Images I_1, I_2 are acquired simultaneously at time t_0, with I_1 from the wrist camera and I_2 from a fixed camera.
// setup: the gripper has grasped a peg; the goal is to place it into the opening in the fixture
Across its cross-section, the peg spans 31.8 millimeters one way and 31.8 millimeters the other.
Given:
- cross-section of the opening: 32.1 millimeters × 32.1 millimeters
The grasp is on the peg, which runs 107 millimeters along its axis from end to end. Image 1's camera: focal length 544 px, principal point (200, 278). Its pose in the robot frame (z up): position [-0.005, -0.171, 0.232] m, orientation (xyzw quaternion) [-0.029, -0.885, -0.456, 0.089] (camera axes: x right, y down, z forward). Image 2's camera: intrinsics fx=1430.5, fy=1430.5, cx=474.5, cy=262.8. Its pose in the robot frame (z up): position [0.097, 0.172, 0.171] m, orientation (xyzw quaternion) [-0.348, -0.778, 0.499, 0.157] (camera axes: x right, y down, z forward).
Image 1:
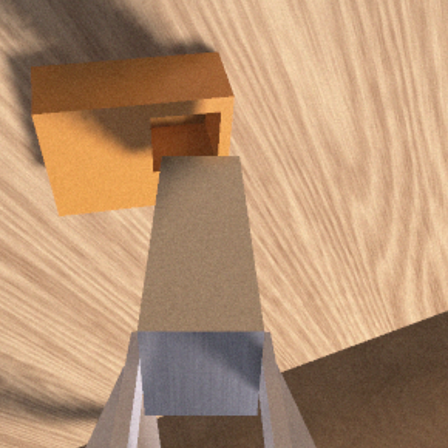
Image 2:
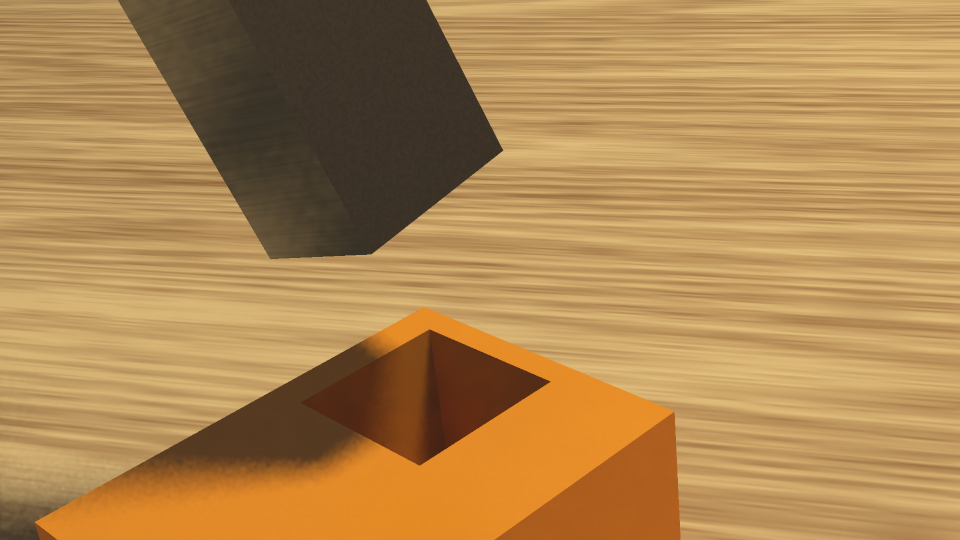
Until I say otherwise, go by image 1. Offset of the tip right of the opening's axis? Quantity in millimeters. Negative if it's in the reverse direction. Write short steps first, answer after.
Tip at (200, 191), opening at (185, 143)
Gap along the axis ≈ 35.9 mm
Pushed straight in, it lands at (186, 136)
Its miss has a component of 2.4 px right
Scale that way ≈ 2.14 px/mm
Offset = 2.4 / 2.14 = 1.1 mm
Final answer: 1.1
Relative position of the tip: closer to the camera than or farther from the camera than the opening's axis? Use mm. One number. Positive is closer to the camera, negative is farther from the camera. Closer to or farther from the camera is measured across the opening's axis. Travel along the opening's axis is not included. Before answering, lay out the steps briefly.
Image 1: tip at (200, 191), opening at (185, 143)
Image 2: tip at (384, 205), opening at (424, 392)
Let g be the gap along the axis, d the offset away from image 1's camera, and s the offset to the right in image 1
s ≈ 1.1 mm
In image 1 it looks 20.8 mm out along the axis: 0.66 g + 0.75 d = 20.8
In image 2 it looks 32.3 mm out along the axis: 0.85 g - 0.34 d + 0.41 s = 32.3
Solving: g = 35.9 mm, d = -3.9 mm
Final answer: 3.9
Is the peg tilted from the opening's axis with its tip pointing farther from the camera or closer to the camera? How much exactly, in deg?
Farther, 20°
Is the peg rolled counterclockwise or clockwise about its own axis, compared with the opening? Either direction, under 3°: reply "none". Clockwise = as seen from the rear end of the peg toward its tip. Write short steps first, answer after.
Across its tip, its midline runs from (163, 191) to (238, 191)
Matched to the opening, that would run from (163, 191) to (238, 191)
So it's rolled about 0°
Final answer: none
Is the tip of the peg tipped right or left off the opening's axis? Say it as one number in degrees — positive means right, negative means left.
7
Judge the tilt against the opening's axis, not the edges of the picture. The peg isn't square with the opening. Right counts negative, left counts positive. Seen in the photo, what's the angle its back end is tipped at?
7°
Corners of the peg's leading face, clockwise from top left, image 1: (161, 156), (239, 156), (236, 223), (164, 223)
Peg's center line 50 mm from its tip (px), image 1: (200, 256)
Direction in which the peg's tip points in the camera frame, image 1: [0.00, -0.59, 0.81]
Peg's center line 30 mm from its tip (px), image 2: (299, 50)
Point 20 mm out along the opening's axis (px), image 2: (411, 294)
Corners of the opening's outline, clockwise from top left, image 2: (300, 402), (429, 329), (551, 381), (419, 465)
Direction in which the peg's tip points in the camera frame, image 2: [0.45, 0.84, 0.32]
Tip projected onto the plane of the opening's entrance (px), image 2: (410, 384)
